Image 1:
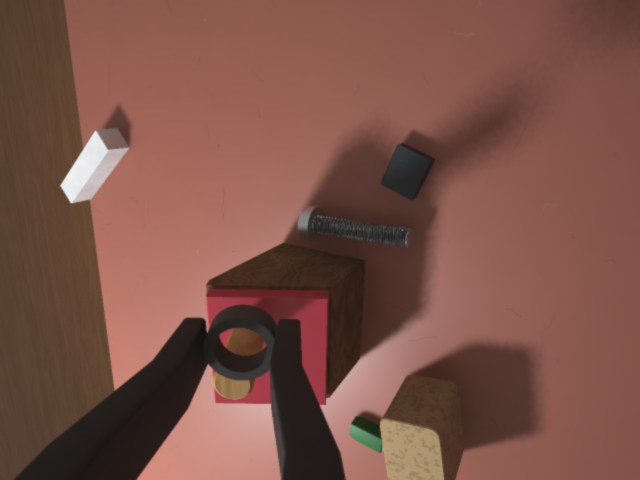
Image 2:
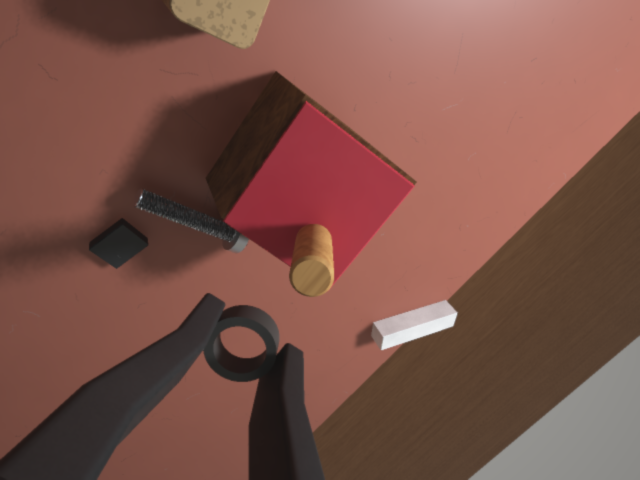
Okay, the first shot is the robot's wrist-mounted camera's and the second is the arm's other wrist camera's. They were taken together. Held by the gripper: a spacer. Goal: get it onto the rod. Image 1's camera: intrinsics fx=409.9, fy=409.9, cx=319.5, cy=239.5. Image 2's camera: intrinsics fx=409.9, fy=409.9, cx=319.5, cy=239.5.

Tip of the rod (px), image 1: (232, 384)
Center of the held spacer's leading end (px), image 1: (244, 334)
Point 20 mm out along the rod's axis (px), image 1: (222, 416)
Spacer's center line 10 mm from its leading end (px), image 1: (240, 349)
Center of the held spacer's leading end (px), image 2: (245, 336)
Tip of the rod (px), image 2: (311, 277)
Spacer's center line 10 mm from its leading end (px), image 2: (240, 349)
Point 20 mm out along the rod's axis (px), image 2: (310, 300)
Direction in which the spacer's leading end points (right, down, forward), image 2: [0.02, -0.28, 0.96]
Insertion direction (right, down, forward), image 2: [0.01, -0.32, 0.95]
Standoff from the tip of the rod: 10 mm
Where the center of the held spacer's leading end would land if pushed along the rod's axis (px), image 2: (249, 323)
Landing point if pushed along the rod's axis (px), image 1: (248, 321)
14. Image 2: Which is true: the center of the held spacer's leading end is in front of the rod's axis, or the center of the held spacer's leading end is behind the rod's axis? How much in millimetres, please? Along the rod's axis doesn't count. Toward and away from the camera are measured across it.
27 mm behind
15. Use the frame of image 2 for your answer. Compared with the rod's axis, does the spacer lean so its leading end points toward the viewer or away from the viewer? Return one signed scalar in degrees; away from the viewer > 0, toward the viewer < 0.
2
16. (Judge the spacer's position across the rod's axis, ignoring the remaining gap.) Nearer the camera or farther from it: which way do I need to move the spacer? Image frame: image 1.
Farther from it.
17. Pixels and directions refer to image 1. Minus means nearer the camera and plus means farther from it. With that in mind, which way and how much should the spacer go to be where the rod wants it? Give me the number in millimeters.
+34 mm
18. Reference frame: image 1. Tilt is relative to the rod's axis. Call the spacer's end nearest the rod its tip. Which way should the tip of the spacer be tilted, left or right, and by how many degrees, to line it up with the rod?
Right, 2 degrees
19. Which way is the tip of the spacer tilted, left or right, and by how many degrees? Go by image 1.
Left, 2 degrees
